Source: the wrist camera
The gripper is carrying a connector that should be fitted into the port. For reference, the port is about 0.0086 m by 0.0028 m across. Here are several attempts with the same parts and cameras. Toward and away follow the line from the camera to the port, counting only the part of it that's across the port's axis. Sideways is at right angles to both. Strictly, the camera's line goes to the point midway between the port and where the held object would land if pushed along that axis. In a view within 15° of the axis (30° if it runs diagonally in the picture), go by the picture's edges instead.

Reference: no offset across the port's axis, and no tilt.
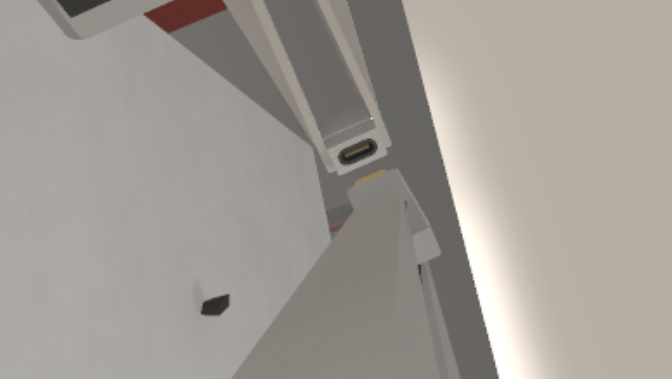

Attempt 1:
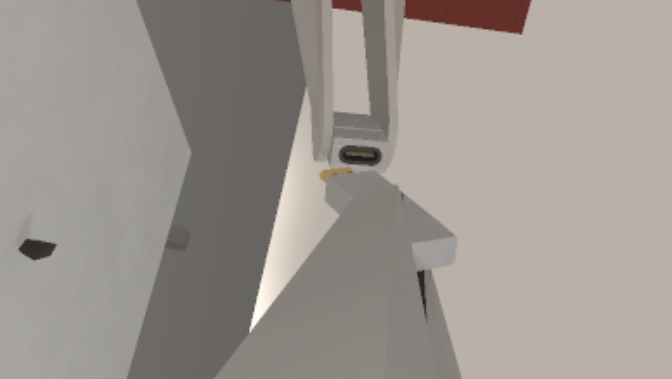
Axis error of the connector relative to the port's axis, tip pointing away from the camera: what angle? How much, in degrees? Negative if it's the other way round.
-12
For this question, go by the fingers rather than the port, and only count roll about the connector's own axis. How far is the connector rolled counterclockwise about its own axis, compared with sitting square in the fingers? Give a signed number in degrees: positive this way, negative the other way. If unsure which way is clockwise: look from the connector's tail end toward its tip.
-25
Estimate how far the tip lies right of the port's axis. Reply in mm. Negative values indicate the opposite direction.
-7
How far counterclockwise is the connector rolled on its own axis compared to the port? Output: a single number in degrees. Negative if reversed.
3
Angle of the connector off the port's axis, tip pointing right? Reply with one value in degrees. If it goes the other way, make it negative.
-15
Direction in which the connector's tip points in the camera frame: [-0.47, -0.42, 0.78]

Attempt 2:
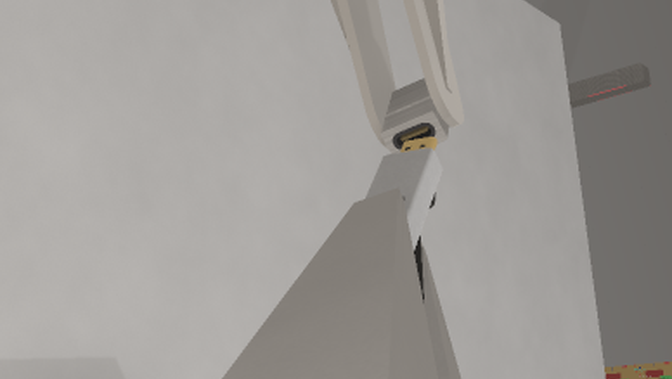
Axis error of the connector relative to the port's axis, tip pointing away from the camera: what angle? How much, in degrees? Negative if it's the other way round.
-12
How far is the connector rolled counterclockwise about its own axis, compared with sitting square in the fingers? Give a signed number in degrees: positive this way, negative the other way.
-2
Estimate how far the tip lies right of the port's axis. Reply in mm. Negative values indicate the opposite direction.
2
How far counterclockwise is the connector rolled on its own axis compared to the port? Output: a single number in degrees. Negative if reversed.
-7
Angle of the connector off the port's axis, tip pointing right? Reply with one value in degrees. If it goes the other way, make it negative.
6
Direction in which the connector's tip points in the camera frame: [0.29, -0.66, 0.69]

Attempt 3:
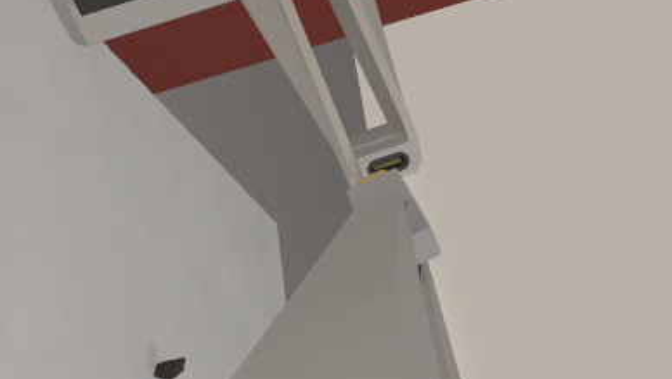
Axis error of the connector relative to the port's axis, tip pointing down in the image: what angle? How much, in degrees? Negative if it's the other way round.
-6
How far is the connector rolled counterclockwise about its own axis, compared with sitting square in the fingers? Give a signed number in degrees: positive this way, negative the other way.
0
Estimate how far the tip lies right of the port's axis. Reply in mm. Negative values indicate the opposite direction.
-5
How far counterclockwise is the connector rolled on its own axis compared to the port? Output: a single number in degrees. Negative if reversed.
7
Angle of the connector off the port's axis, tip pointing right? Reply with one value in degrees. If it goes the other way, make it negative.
2
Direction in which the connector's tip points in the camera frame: [-0.16, -0.38, 0.91]

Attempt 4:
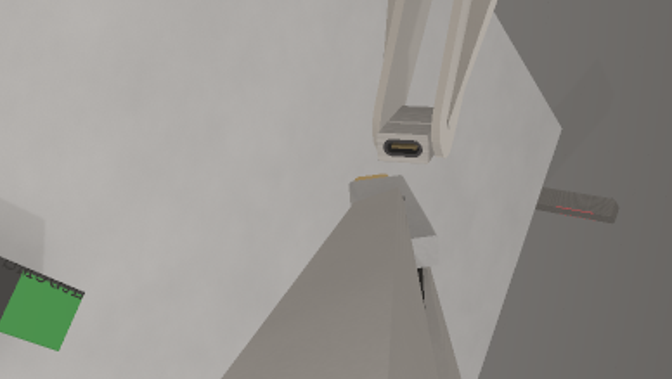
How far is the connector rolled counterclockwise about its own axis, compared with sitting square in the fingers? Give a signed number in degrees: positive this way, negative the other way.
-18
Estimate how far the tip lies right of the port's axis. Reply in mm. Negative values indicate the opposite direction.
0
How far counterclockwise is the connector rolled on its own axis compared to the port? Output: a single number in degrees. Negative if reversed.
1
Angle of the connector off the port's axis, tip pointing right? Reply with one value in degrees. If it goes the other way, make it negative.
-28
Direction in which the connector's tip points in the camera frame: [-0.16, -0.38, 0.91]

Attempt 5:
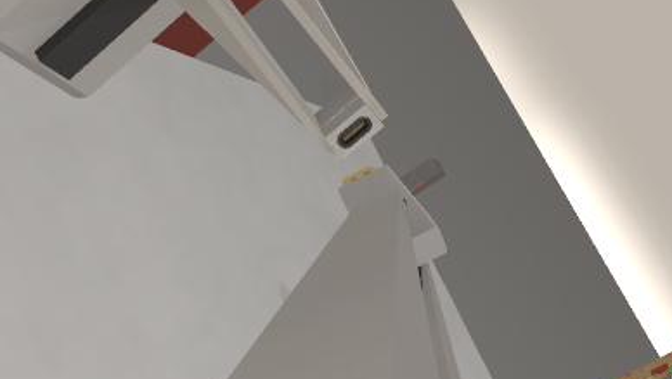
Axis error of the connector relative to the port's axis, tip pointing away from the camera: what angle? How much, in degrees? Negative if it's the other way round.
-4
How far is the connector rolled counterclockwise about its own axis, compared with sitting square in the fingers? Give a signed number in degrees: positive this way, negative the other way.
0
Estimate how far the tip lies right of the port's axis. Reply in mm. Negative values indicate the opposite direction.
-4
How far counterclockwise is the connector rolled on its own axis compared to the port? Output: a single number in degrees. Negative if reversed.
-17
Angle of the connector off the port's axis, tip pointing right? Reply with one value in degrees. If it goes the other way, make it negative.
-4
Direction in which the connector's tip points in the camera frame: [-0.27, -0.39, 0.88]

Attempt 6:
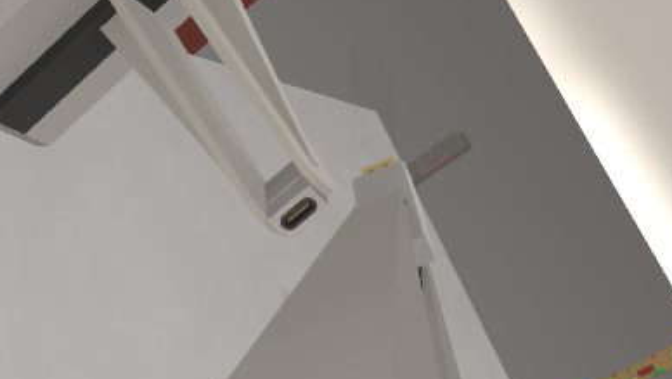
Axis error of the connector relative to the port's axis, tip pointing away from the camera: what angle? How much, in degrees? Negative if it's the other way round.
-3
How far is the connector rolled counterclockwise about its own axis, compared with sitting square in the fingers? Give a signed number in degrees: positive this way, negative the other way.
0
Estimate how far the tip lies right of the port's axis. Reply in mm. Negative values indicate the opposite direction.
21
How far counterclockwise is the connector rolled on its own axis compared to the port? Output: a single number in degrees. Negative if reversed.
-18
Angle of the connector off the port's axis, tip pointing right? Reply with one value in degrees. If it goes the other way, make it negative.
4
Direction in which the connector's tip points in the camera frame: [-0.09, -0.47, 0.88]

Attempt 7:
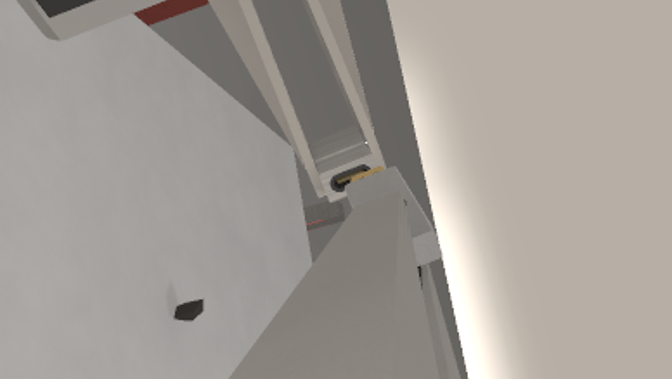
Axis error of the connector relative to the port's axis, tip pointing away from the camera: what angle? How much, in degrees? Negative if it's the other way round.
-2
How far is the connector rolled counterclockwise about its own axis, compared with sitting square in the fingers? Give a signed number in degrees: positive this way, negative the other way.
-3
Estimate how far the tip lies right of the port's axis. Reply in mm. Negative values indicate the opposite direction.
4
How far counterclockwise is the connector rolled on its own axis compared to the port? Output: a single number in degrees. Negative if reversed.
-1
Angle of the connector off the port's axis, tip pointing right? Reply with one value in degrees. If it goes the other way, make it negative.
0
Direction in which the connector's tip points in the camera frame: [-0.19, -0.41, 0.89]
